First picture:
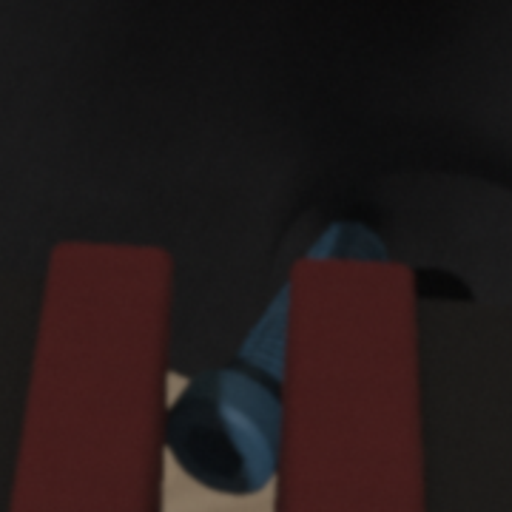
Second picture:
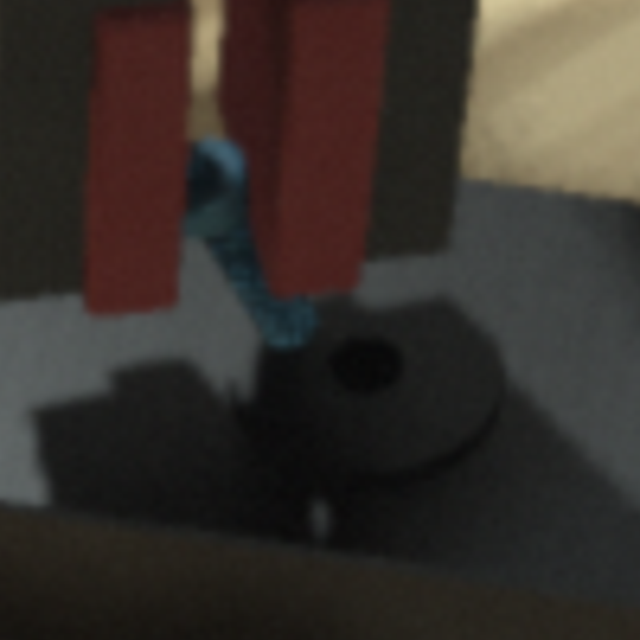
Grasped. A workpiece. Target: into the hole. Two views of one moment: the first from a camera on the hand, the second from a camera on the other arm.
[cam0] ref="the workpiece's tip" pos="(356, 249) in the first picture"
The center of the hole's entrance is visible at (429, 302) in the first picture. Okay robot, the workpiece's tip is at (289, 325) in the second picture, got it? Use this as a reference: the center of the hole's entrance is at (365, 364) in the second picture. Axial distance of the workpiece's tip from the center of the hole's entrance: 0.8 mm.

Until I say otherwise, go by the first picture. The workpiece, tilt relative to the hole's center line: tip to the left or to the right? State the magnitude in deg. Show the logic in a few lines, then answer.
Tip at (356, 249)
10 mm back along its center line: (279, 359)
If it were straight, that would be at (343, 369)
The difference has a component of 64.9 px to the left
At about 19.3 px/mm, that's 64.9 / 19.3 = 3.4 mm
Its back end leans asin(3.4 / 10) = 20° that way, so its tip points to the right
=> right, 20°

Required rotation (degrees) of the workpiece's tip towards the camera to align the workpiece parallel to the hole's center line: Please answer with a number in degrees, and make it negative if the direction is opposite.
-2

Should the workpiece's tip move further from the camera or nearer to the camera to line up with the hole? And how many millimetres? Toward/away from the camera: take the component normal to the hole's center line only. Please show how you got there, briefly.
The first picture: tip at (356, 249), hole at (429, 302)
The second picture: tip at (289, 325), hole at (365, 364)
Let g be the gap along the axis, d the offset away from the first picture's camera, and s the offset to the right in the first picture
s ≈ -4.3 mm
In the first picture it looks -2.6 mm out along the axis: 0.63 g + 0.77 d + 0.02 s = -2.6
In the second picture it looks 2.6 mm out along the axis: 0.65 g - 0.74 d + 0.18 s = 2.6
Solving: g = 0.8 mm, d = -3.9 mm
=> further, 3.9 mm
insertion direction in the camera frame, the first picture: [0.16, -0.53, 0.83]
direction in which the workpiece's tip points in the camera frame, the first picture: [0.48, -0.49, 0.73]
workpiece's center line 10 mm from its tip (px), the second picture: (237, 242)
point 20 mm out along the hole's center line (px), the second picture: (365, 157)
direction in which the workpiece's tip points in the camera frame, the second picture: [0.38, 0.59, 0.71]
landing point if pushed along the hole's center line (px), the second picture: (289, 332)
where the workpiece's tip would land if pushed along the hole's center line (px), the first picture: (357, 241)

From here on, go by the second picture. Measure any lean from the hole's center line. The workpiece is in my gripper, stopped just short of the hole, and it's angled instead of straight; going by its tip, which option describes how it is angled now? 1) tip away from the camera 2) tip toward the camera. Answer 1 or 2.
1

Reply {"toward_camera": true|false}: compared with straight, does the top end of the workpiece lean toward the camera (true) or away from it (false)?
{"toward_camera": true}
